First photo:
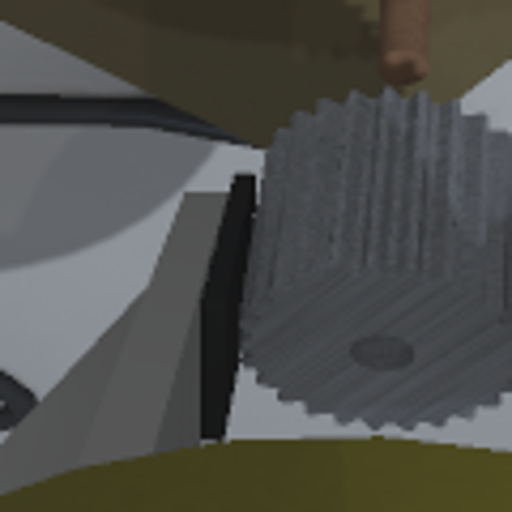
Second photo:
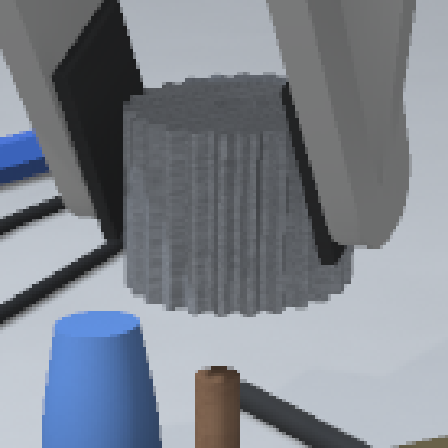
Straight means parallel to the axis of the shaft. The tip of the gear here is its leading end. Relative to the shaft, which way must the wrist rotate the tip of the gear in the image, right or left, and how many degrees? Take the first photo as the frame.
Left, 2 degrees
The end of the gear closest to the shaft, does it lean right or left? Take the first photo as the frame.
It leans right.
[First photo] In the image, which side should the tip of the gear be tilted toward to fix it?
Left
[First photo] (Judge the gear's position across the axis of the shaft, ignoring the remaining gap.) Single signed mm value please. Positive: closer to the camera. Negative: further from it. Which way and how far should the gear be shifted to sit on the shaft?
5.5
